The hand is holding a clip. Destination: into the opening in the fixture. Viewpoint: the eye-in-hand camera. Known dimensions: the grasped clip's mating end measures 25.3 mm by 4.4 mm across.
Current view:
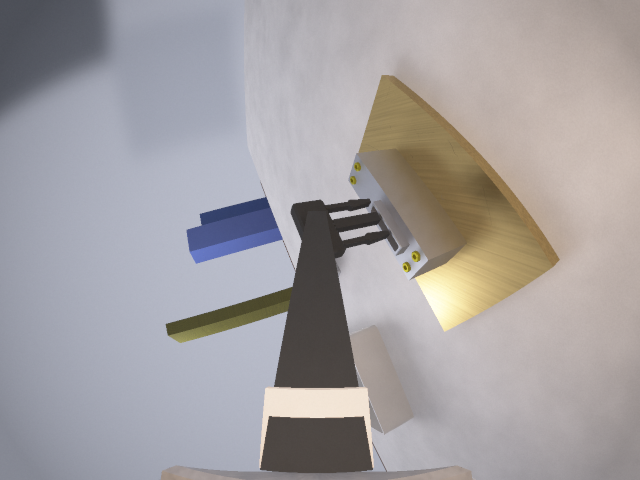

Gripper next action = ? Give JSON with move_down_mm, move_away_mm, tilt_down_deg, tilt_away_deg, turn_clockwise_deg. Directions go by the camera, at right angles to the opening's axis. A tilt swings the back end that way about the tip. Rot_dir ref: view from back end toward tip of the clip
{"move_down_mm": 5.8, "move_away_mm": -2.5, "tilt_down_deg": 3, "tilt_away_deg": 5, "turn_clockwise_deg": -2}
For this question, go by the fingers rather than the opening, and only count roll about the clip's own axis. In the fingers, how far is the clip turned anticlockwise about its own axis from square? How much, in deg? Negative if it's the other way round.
-20
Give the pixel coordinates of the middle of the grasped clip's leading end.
[377, 218]
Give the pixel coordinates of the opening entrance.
[384, 228]
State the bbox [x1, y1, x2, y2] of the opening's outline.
[370, 205, 399, 252]
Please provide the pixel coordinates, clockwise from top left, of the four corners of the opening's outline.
[373, 205], [399, 246], [395, 252], [370, 211]
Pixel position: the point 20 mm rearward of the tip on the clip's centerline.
[344, 224]
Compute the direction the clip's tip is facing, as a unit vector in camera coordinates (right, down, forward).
[0.90, -0.19, 0.40]
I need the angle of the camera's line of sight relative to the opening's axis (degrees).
58
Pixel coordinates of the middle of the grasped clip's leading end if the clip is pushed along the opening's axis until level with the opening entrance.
[378, 217]
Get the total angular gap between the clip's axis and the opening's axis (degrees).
6
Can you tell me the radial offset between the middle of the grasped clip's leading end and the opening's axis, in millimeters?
6.3
